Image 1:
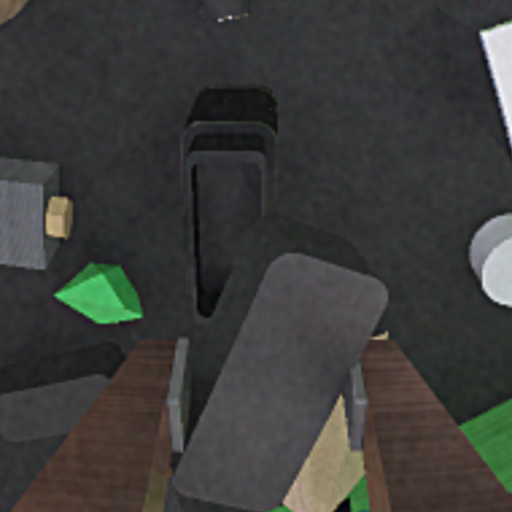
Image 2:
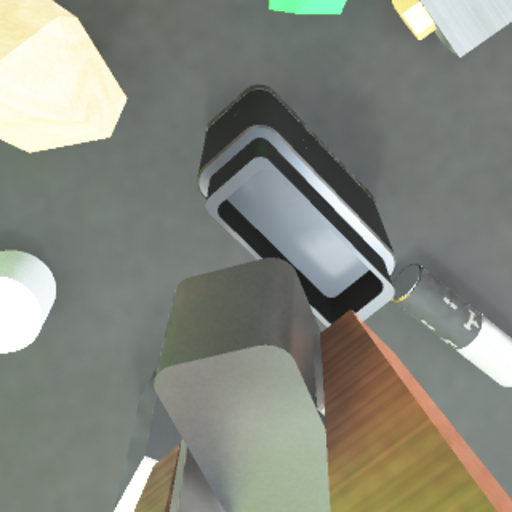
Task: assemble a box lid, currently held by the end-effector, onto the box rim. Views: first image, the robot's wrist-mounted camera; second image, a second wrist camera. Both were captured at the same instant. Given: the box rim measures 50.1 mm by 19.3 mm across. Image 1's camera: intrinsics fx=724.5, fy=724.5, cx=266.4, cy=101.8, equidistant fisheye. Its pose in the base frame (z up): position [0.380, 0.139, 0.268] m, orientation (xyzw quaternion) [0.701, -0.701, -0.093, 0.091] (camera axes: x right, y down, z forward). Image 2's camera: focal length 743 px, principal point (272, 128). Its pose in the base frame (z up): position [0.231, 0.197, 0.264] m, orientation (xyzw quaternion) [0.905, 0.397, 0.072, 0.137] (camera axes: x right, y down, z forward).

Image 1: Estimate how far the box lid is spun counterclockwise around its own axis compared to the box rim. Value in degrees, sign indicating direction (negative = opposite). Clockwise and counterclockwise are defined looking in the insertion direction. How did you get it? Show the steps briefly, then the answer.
Across its leading end, its midline runs from (207, 326) to (308, 356)
Matched to the box rim, that would run from (203, 345) to (313, 337)
So it's rolled about 23° clockwise
Final answer: -23
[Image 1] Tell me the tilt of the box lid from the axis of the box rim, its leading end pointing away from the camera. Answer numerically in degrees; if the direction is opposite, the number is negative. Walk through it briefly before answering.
Leading end at (258, 341)
20 mm back along its center line: (275, 394)
If it were straight, that would be at (257, 403)
The difference has a component of 9.0 px towards the camera
At about 4.32 px/mm, that's 9.0 / 4.32 = 2.1 mm
Its tail end leans asin(2.1 / 20) = 6° that way, so its leading end points away from the camera
Final answer: 6
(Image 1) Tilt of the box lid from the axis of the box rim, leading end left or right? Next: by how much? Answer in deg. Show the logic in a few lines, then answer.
Leading end at (258, 341)
20 mm back along its center line: (275, 394)
If it were straight, that would be at (257, 403)
The difference has a component of 17.5 px right
At about 5.65 px/mm, that's 17.5 / 5.65 = 3.1 mm
Its tail end leans asin(3.1 / 20) = 9° that way, so its leading end points left
Final answer: left, 9 degrees
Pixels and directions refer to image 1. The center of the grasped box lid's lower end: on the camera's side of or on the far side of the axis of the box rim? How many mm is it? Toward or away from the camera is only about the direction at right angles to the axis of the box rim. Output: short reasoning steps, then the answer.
Image 1: leading end at (258, 341), box rim at (227, 244)
Image 2: leading end at (276, 374), box rim at (302, 250)
Let g be the gap along the axis, d the offset away from image 1's camera, and s the offset to the right in image 1
s ≈ 8.5 mm
In image 1 it looks 19.0 mm out along the axis: 0.45 g + 0.89 d - 0.05 s = 19.0
In image 2 it looks 22.2 mm out along the axis: 0.46 g - 0.76 d + 0.45 s = 22.2
Solving: g = 41.4 mm, d = 0.9 mm
Final answer: far side, 0.9 mm
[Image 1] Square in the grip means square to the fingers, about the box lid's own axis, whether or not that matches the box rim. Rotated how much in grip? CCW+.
-23°
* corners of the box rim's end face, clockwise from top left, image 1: (185, 150), (265, 150), (265, 327), (193, 326)
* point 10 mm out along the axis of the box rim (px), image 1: (225, 262)
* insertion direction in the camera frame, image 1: [0.00, -0.26, 0.97]
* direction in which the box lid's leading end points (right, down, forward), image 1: [-0.16, -0.17, 0.97]
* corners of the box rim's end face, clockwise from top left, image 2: (200, 204), (261, 152), (399, 293), (339, 339)
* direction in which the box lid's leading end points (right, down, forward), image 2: [0.04, -0.47, 0.88]
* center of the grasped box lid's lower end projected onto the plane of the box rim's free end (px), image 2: (271, 267)
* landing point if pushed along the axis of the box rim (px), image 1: (261, 250)
